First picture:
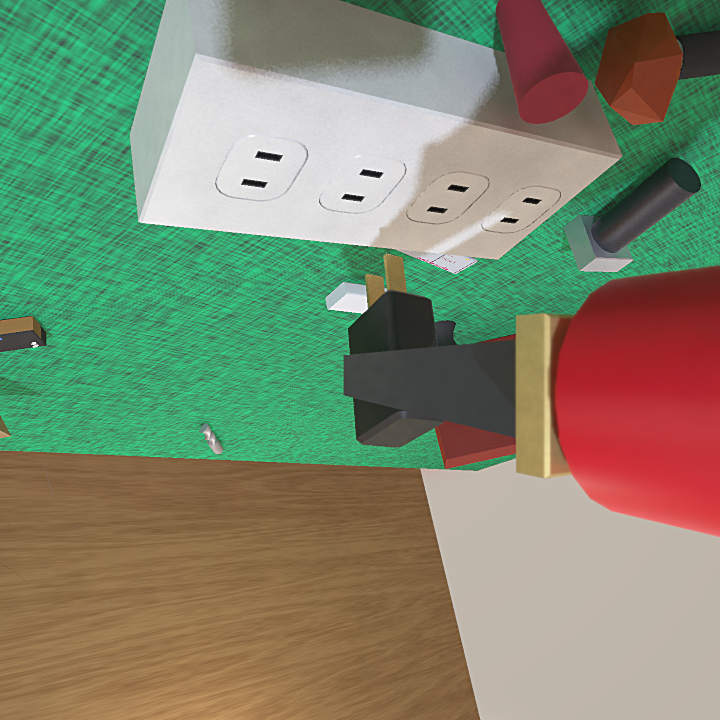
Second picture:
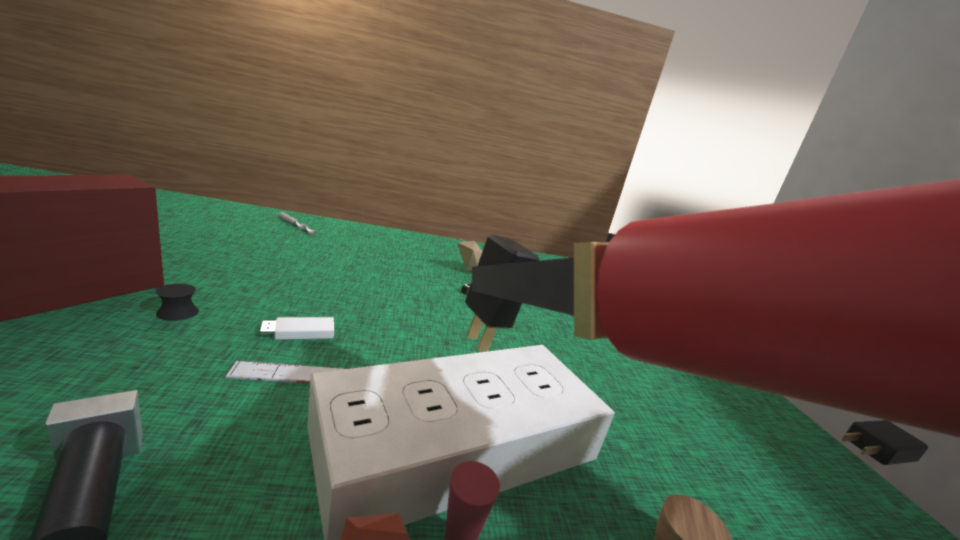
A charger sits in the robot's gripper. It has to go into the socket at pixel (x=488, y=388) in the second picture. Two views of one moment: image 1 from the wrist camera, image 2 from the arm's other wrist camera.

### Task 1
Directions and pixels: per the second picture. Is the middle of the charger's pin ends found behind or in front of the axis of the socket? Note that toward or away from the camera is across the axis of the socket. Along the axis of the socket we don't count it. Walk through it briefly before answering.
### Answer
The second picture: tip at (476, 344), socket at (488, 388)
The first picture: tip at (383, 266), socket at (362, 186)
Let g be the gap along the axis, d the offset away from the second picture's camera, and s the offset to the right in the second picture
s ≈ -11.9 mm
In the second picture it looks 20.5 mm out along the axis: 0.8 g + 0.59 d + 0.02 s = 20.5
In the first picture it looks 0.5 mm across the axis (right is positive): -0.96 d - 0.29 s = 0.5
Solving: g = 23.7 mm, d = 3.1 mm
Answer: Behind
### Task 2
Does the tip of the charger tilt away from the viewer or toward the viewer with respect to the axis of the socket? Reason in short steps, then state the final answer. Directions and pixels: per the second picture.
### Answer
If it were straight, the charger would be seen about 59° from end-on
It's seen about 64° from end-on
Its back end leans 64 - 59 = 5° away from the viewer, so its tip points toward the viewer
Answer: Toward
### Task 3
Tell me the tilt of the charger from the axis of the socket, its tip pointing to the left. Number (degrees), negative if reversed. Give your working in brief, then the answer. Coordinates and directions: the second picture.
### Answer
Tip at (476, 344)
50 mm back along its center line: (508, 259)
If it were straight, that would be at (496, 257)
The difference has a component of 11.6 px to the right
At about 2.01 px/mm, that's 11.6 / 2.01 = 5.8 mm
Its back end leans asin(5.8 / 50) = 7° that way, so its tip points to the left
Answer: 7
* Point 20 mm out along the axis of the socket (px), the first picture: (375, 238)
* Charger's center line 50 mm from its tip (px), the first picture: (398, 408)
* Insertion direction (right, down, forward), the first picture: [-0.20, -0.92, 0.34]
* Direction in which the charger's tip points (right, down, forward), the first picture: [-0.07, -0.91, 0.41]
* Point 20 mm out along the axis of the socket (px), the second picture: (496, 358)
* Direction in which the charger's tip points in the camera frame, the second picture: [-0.32, 0.91, 0.27]
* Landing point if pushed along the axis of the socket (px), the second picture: (468, 380)
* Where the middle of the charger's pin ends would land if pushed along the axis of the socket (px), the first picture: (368, 206)
